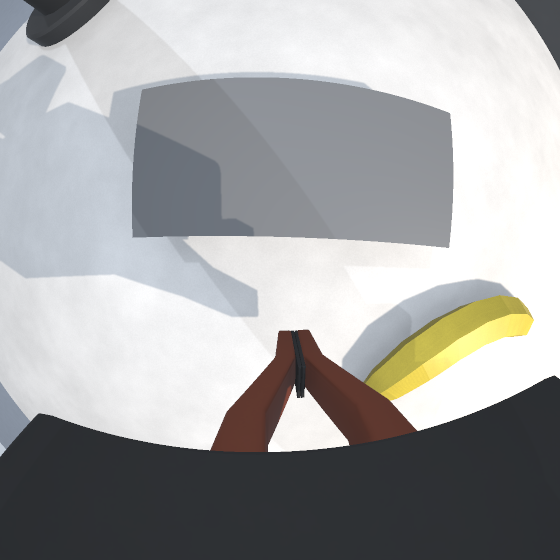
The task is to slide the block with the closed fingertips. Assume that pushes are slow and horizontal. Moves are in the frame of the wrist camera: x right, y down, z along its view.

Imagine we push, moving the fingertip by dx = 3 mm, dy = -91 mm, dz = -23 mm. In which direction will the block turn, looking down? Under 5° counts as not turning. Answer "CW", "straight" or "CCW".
straight

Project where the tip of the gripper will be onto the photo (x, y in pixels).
(303, 126)

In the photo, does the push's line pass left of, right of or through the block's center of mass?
Through it

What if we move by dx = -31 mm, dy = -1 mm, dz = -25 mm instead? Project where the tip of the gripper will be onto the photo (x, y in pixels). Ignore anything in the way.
(211, 358)

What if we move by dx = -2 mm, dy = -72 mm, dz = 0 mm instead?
(288, 187)

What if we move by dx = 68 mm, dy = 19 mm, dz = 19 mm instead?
(405, 361)
